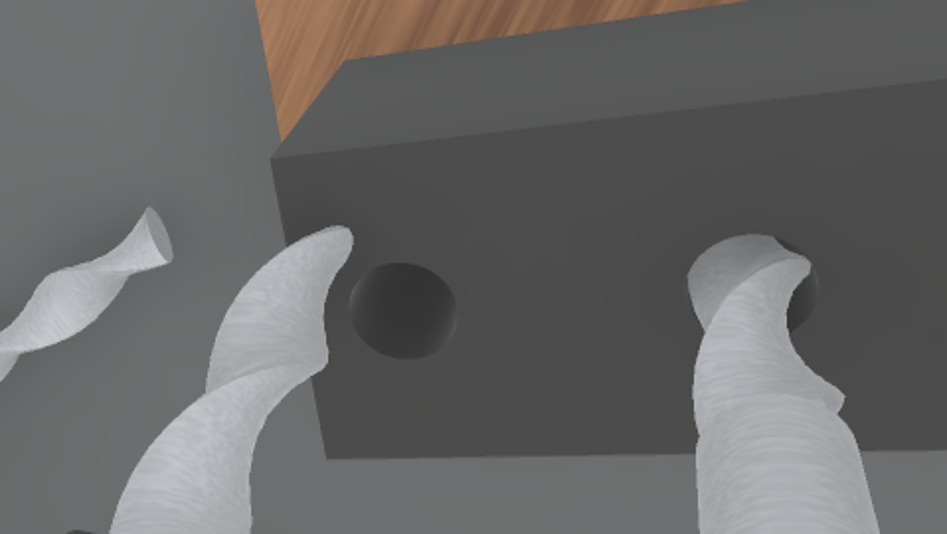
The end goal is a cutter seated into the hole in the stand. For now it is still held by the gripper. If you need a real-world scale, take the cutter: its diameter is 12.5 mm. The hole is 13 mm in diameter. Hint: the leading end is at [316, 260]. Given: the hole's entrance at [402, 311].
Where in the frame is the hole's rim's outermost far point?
[381, 353]
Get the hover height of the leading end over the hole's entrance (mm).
1.7
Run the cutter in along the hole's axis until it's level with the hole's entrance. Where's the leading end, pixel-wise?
[319, 255]
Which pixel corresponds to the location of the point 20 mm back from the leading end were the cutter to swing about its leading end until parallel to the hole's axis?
[277, 330]
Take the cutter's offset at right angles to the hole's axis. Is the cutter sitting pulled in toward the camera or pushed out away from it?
Pulled in toward the camera, 2.4 mm.
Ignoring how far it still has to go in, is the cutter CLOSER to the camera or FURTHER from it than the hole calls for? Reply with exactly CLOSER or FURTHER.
CLOSER
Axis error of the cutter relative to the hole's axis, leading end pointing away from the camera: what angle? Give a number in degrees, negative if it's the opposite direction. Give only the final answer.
-6
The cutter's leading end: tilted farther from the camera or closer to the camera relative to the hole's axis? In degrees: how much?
6° closer
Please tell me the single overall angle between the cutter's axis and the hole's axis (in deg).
6
